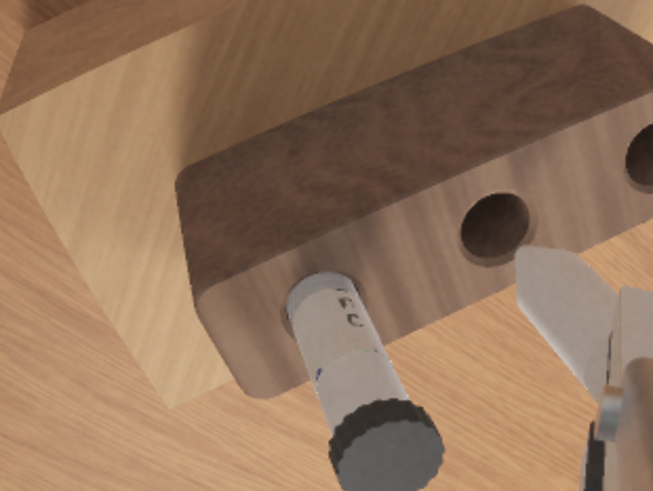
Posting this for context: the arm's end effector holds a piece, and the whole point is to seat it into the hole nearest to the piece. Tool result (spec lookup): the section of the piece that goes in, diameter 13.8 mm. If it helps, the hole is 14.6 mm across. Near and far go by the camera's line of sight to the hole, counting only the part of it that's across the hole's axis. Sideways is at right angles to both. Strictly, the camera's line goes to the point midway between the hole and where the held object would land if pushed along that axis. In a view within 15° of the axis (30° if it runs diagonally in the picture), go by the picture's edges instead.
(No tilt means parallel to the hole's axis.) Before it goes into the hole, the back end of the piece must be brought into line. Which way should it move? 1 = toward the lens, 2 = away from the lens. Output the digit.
2
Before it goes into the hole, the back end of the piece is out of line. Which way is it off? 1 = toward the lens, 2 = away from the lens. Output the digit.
1
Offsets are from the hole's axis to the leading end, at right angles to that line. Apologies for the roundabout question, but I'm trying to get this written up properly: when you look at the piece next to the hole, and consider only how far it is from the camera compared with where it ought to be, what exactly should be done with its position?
Move it closer to the camera
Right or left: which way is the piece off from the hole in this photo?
It's off to the right.
